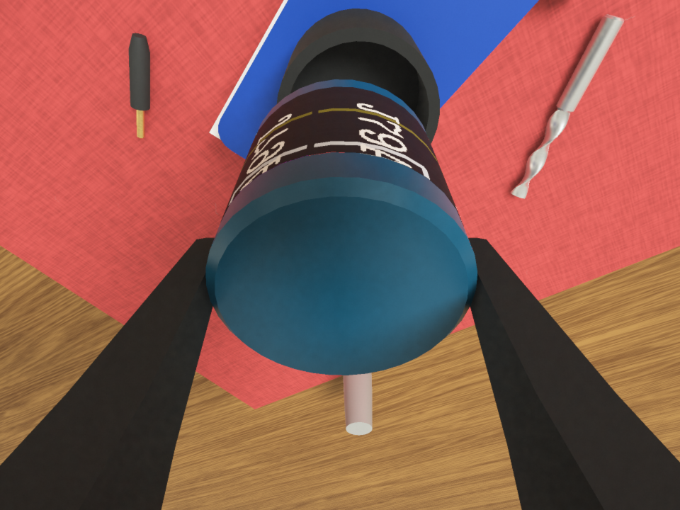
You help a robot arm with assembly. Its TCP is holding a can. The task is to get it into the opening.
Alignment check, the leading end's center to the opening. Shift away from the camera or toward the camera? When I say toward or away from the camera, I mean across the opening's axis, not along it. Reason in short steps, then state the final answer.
Leading end at (341, 169), opening at (357, 119)
Gap along the axis ≈ 40.1 mm
Pushed straight in, it lands at (341, 114)
Its miss has a component of 5.1 px toward the camera
Scale that way ≈ 2.81 px/mm
Offset = 5.1 / 2.81 = 1.8 mm
Final answer: away
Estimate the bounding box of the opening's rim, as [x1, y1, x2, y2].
[287, 41, 428, 181]
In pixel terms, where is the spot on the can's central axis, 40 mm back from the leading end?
(341, 266)
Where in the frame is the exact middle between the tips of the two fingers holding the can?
(341, 244)
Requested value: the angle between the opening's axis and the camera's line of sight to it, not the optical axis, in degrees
21°
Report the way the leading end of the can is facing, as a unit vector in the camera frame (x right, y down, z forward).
[0.00, -0.64, 0.77]
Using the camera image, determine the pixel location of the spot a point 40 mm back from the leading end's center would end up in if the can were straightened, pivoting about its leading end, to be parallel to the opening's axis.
(340, 267)
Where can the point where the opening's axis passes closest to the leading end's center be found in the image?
(362, 174)
